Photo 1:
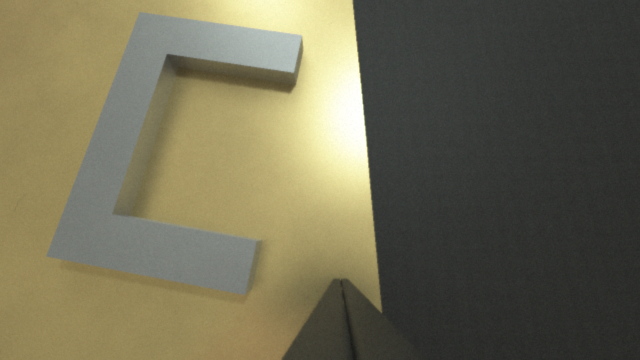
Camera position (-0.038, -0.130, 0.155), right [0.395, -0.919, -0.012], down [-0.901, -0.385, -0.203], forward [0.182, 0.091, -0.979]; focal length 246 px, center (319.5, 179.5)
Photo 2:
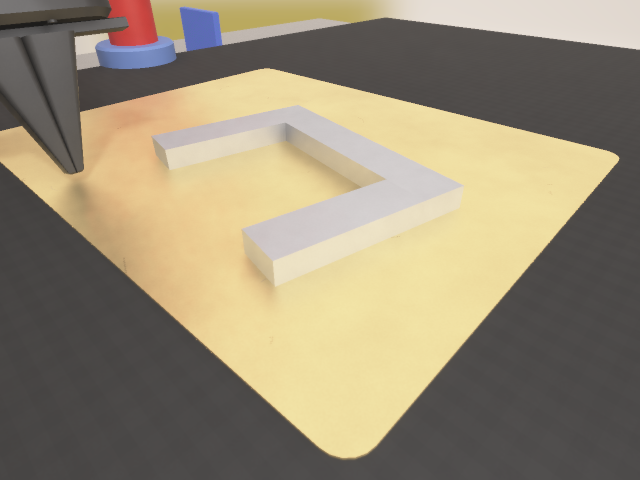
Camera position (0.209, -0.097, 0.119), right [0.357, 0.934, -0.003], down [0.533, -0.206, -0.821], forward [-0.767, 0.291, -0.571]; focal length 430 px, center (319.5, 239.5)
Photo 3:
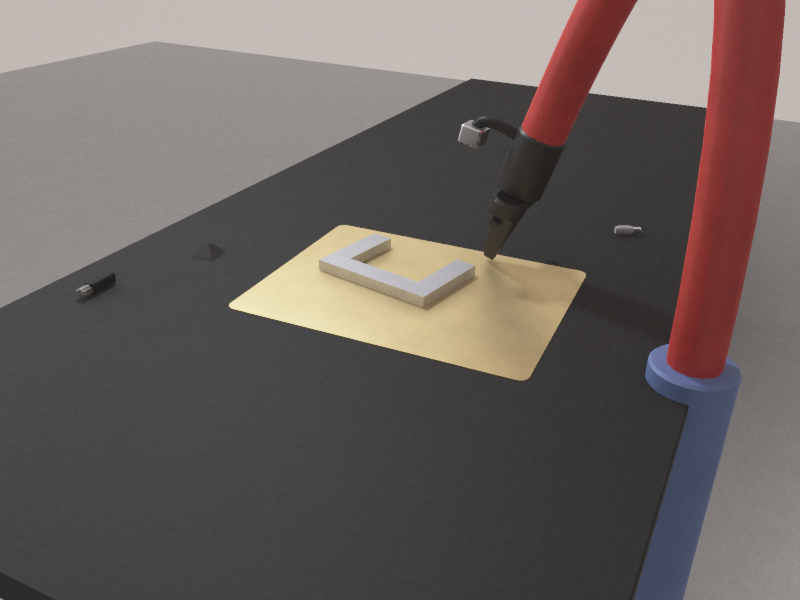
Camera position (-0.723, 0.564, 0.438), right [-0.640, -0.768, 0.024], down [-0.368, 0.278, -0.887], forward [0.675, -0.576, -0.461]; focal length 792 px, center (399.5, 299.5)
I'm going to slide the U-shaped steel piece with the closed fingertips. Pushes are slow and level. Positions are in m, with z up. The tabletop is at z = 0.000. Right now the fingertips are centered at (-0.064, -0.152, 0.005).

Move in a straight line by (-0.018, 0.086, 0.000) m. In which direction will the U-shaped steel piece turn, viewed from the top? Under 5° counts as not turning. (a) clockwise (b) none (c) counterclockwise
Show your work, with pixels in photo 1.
The push goes from (340, 289) to (193, 256).
In photo 1, it goes mostly left.
The center of mass is at (170, 136).
The push's line passes below the center of mass.
Pushing left, below the center of mass, turns it clockwise.
Answer: a
